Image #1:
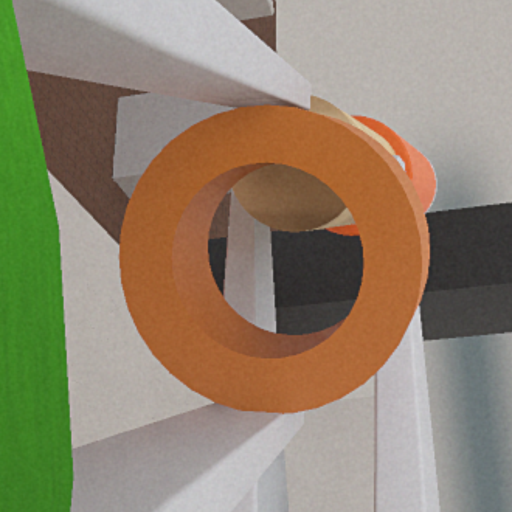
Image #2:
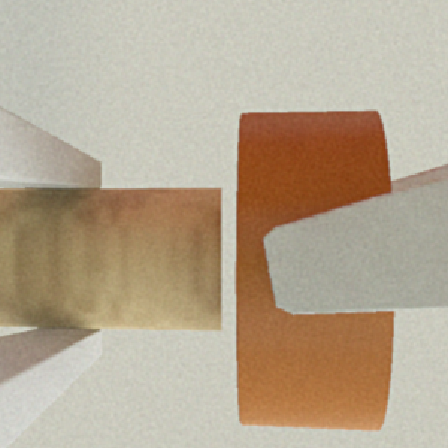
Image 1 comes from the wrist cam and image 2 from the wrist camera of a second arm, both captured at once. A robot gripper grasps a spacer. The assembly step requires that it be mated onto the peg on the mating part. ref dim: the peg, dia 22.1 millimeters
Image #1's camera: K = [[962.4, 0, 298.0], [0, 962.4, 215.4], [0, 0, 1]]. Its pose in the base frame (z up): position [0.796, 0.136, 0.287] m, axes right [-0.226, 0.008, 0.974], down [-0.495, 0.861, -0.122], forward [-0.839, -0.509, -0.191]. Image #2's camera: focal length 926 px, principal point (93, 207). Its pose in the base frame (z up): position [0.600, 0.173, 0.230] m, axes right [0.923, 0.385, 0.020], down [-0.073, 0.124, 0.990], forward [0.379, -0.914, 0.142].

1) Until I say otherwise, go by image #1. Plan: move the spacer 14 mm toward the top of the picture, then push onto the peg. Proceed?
Not yet. Tilt the spacer's tail end 3 degrees toward the top of the picture, pivoting on its leading end. Then make that move, and slide it straight on.
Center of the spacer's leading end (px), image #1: (291, 248)
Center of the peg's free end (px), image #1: (294, 162)
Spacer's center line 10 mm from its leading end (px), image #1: (278, 255)
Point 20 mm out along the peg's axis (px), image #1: (266, 156)
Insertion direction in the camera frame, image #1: [0.19, -0.01, 0.98]
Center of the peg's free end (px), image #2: (221, 258)
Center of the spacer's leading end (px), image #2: (241, 267)
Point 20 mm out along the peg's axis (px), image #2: (354, 259)
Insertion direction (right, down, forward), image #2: [-0.99, 0.00, 0.14]
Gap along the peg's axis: 3 mm
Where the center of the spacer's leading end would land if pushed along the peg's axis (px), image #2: (221, 266)
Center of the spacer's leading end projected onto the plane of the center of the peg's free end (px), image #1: (294, 248)
